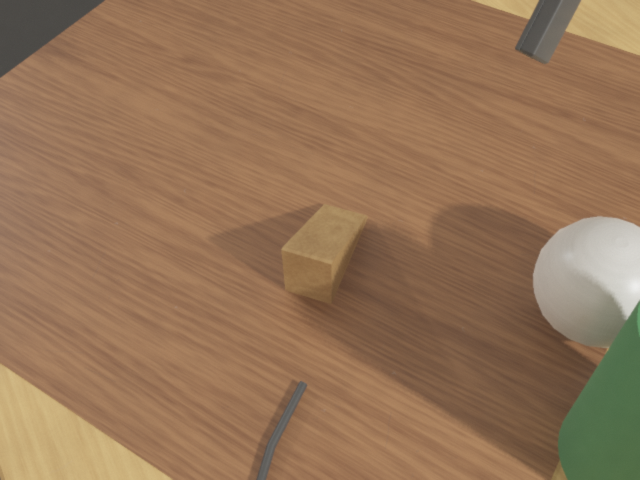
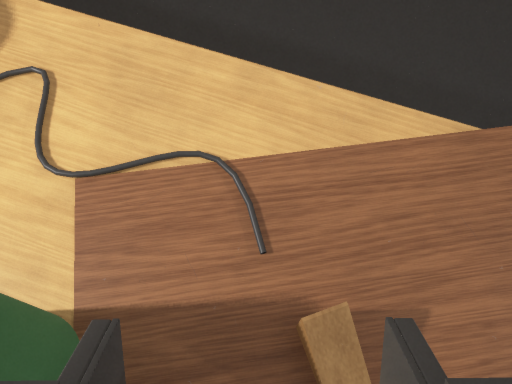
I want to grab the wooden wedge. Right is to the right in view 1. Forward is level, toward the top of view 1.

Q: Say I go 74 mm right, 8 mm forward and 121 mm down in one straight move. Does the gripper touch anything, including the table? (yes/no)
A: yes
